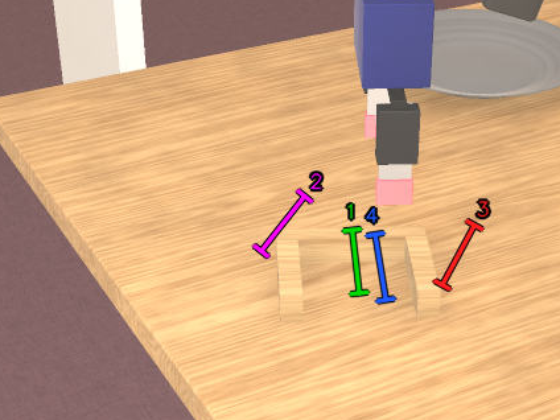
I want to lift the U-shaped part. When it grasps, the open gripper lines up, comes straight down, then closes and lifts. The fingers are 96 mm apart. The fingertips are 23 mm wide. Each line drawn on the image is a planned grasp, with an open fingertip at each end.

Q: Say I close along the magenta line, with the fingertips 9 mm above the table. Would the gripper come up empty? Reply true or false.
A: true
